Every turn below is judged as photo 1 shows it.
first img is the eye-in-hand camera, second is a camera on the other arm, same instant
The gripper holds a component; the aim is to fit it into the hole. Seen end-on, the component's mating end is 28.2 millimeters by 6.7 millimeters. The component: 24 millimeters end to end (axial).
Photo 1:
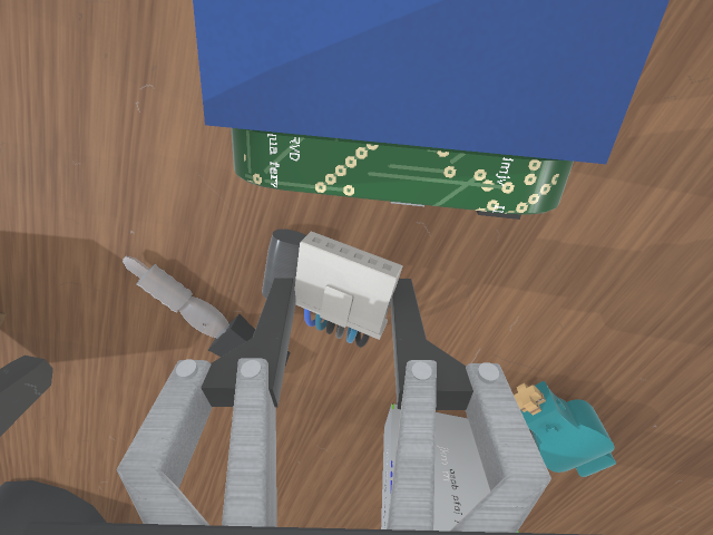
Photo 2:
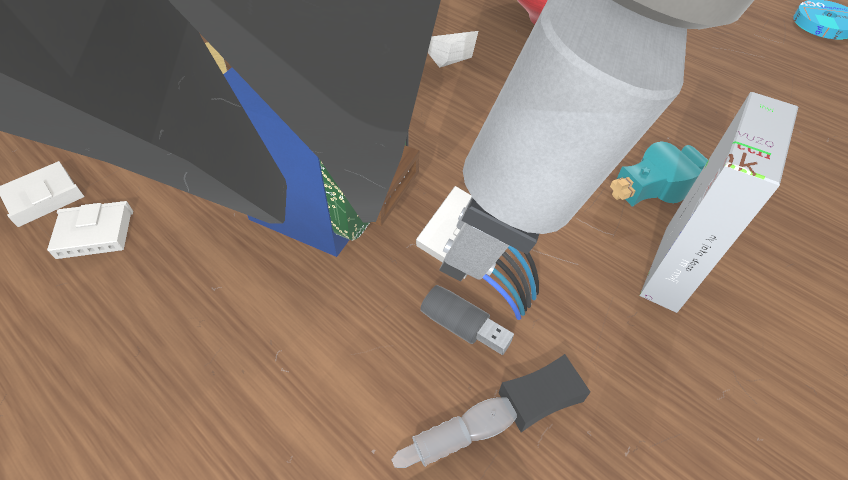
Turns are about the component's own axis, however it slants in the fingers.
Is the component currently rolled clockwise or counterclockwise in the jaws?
Clockwise
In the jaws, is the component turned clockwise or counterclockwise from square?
Clockwise
